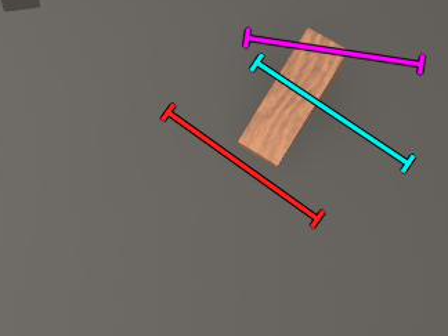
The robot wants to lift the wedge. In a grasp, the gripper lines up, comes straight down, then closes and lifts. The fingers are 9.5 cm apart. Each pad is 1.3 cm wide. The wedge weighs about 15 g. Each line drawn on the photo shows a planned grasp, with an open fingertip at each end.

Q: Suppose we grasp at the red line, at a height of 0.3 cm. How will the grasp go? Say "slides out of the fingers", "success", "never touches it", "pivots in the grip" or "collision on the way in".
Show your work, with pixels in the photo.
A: Open fingertips: (168, 112) and (317, 219)
Way in: clear.
Between the pads: nothing. They close 0.4 cm to the side of it.
Answer: never touches it
